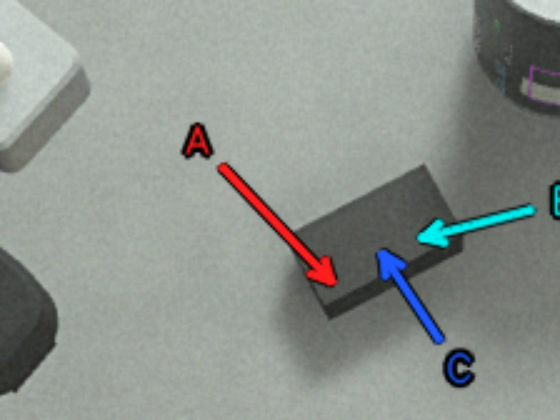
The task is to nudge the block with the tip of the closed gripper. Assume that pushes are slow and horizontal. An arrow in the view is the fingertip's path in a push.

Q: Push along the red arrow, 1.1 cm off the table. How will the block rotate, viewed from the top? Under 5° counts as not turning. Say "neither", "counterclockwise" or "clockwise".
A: counterclockwise
